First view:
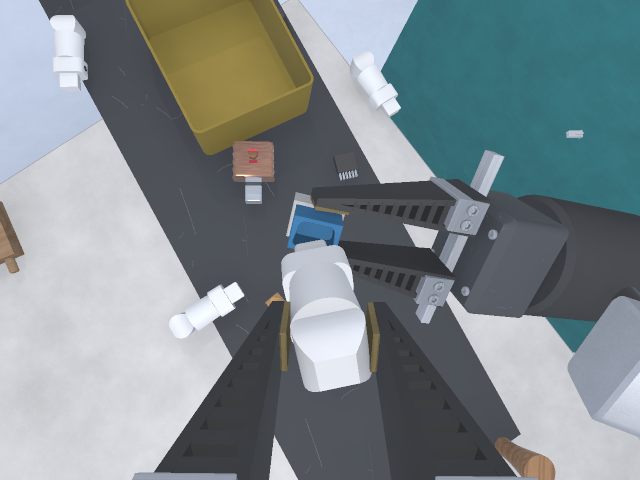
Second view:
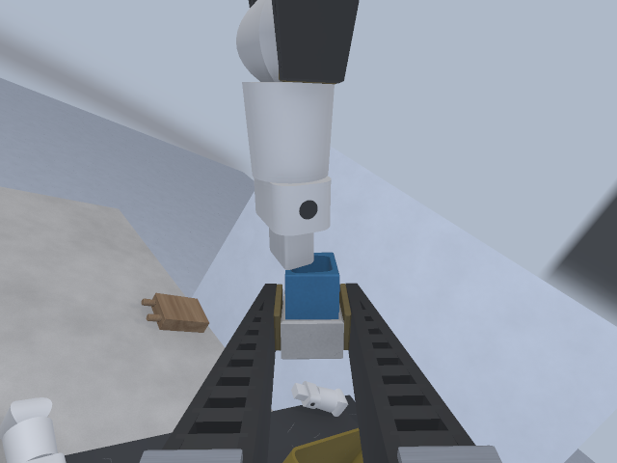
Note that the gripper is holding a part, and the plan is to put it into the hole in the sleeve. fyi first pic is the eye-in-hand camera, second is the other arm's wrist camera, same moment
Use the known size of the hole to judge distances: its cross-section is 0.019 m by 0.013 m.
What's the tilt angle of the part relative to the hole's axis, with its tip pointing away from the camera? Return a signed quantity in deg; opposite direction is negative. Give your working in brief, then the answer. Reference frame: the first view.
Tip at (311, 251)
50 mm back along its center line: (326, 320)
If it were straight, that would be at (307, 317)
The difference has a component of 3.4 px away from the camera
At about 2.35 px/mm, that's 3.4 / 2.35 = 1.4 mm
Its rear end leans asin(1.4 / 50) = 2° that way, so its tip points toward the camera
Answer: -2
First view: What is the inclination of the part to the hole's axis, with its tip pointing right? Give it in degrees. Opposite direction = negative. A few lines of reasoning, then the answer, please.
Tip at (311, 251)
50 mm back along its center line: (326, 320)
If it were straight, that would be at (307, 317)
The difference has a component of 19.3 px right
At about 2.88 px/mm, that's 19.3 / 2.88 = 6.7 mm
Its rear end leans asin(6.7 / 50) = 8° that way, so its tip points left
Answer: -8
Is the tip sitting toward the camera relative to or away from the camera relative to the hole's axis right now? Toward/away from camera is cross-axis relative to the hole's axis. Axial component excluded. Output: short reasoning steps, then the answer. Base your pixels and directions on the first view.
The first view: tip at (311, 251), hole at (314, 237)
The second view: tip at (291, 257), hole at (311, 262)
Let g be the gap along the axis, d the offset away from the first view's camera, and s the offset to the right in the first view
s ≈ -1.2 mm
In the first view it looks 6.6 mm out along the axis: 0.42 g + 0.91 d + 0.01 s = 6.6
In the second view it looks 1.7 mm out along the axis: 0.94 g - 0.07 d - 0.32 s = 1.7
Solving: g = 1.9 mm, d = 6.4 mm
Answer: away
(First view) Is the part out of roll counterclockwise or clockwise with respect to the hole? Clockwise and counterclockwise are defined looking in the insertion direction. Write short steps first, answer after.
Across its tip, its midline runs from (294, 254) to (327, 248)
Matched to the hole, that would run from (294, 248) to (327, 253)
So it's rolled about 22° counterclockwise
Answer: counterclockwise
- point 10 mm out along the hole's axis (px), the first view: (314, 247)
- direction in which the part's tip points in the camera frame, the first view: [-0.12, -0.46, 0.88]
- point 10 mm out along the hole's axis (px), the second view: (311, 233)
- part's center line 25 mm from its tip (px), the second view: (290, 184)
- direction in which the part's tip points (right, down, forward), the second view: [0.00, 0.92, 0.38]
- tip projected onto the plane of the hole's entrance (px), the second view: (292, 262)
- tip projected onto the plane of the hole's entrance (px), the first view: (311, 249)
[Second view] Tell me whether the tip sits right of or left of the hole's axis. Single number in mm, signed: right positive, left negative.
-6.5
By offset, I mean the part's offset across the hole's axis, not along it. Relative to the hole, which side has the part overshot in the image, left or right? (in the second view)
Left
